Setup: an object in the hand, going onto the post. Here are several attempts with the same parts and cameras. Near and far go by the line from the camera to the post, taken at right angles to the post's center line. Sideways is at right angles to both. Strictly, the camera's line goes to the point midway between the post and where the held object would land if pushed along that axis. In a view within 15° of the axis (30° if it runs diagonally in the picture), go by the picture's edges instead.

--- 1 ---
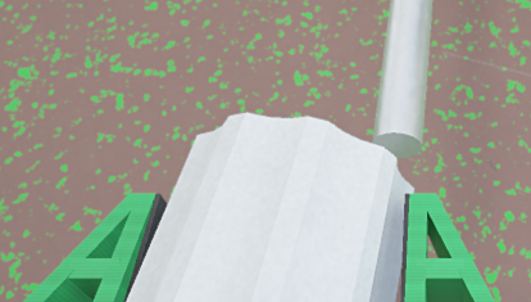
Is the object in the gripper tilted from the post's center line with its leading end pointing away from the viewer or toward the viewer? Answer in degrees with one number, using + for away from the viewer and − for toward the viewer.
0
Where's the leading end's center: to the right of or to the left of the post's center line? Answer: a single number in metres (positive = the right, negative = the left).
-0.0121

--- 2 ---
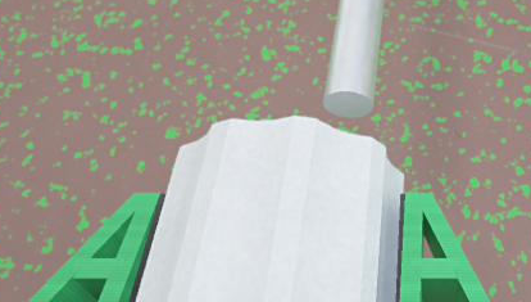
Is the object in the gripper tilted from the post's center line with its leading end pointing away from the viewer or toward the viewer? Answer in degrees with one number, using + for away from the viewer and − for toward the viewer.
1
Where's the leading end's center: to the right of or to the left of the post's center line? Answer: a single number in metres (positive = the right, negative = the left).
-0.0061

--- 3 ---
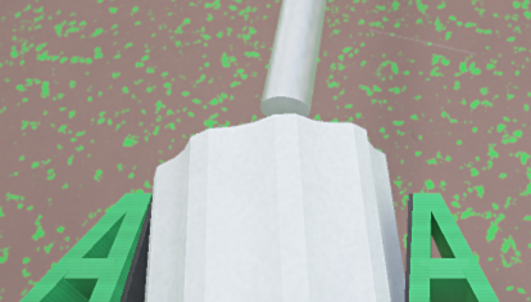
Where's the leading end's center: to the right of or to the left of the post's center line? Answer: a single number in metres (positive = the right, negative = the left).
0.0001

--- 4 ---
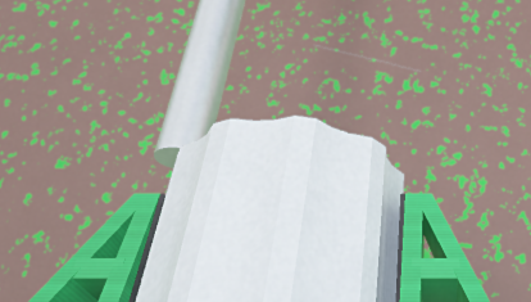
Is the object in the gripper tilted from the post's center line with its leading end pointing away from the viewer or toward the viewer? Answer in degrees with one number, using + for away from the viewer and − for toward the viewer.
2
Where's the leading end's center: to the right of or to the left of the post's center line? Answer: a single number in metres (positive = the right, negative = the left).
0.0152

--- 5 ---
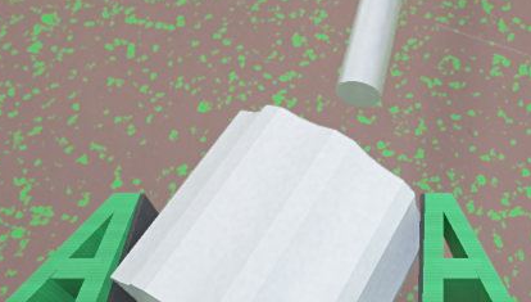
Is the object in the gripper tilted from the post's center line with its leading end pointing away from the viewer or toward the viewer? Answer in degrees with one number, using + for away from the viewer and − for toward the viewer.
-6
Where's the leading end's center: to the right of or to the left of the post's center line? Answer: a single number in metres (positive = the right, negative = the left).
-0.0008

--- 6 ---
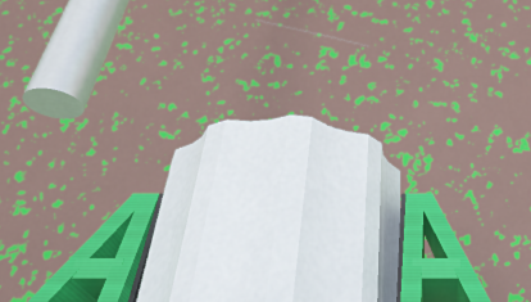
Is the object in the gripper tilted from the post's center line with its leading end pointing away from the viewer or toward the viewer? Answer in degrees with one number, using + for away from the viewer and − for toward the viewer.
1
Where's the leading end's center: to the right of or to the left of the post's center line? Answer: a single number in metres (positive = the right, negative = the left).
0.0305

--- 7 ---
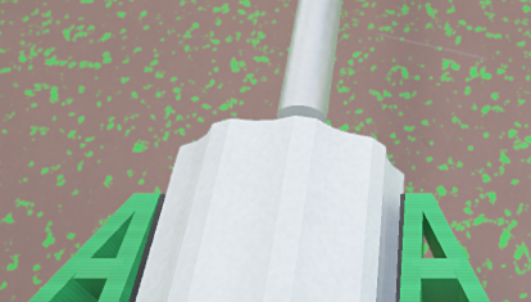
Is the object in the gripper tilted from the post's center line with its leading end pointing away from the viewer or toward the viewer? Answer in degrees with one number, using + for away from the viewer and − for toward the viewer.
0
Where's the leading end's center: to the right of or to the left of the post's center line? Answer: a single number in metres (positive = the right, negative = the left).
0.0000

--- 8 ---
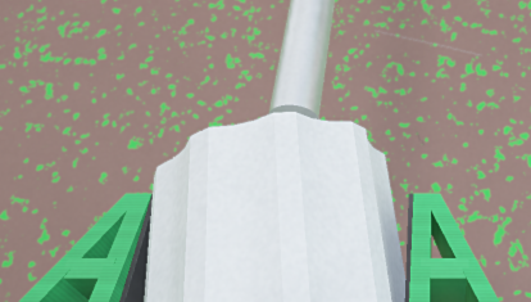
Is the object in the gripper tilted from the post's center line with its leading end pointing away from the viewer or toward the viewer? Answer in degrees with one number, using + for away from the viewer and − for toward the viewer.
4
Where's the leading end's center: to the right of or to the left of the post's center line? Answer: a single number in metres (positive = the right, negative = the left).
-0.0013
